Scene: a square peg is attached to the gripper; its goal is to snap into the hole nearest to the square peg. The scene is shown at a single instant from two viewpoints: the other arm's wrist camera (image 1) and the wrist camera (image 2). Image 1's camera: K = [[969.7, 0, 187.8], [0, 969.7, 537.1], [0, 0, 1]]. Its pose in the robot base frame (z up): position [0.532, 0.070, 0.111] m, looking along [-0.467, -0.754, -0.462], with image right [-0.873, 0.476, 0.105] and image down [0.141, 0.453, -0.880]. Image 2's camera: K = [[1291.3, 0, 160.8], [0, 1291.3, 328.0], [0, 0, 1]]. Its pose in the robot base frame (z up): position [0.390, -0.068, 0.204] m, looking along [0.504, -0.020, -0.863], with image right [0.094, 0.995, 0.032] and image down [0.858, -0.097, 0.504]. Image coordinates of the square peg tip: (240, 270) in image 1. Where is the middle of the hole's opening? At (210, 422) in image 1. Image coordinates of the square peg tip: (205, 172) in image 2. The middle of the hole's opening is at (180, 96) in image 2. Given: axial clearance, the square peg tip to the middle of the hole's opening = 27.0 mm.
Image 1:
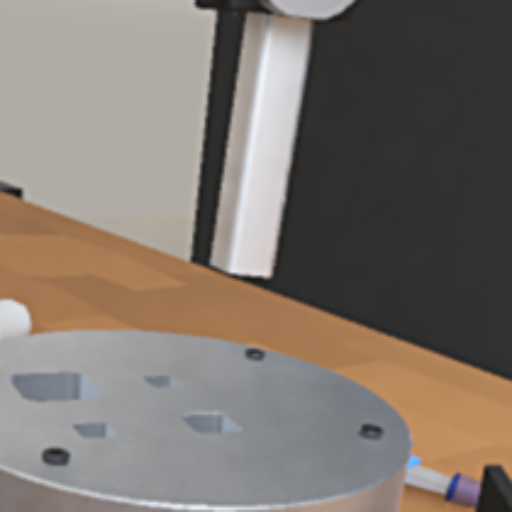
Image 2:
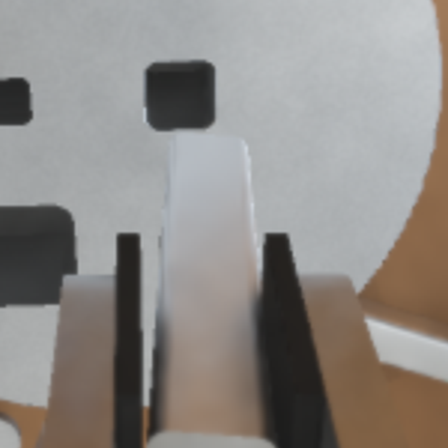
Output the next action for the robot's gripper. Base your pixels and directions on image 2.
Swing the square peg's rear end 3 degrees right and 4 degrees away from the camera, pivoting on its tip. Roll it 5 degrees counterclockwise, as seen from its rear end. Move the square peg 2 mm left and 1 mm away from the camera. Then slide it straight in.
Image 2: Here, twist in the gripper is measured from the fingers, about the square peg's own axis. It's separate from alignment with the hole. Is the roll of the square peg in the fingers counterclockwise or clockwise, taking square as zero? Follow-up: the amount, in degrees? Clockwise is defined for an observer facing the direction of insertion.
Clockwise, 4 degrees
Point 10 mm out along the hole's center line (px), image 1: (217, 367)
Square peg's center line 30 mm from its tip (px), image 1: (273, 67)
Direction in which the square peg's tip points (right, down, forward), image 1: [-0.14, 0.91, 0.39]
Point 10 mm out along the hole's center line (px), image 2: (184, 125)
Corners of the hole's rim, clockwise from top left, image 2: (144, 63), (215, 60), (215, 128), (146, 130)
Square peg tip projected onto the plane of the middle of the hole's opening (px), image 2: (192, 85)
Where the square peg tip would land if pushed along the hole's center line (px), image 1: (220, 425)
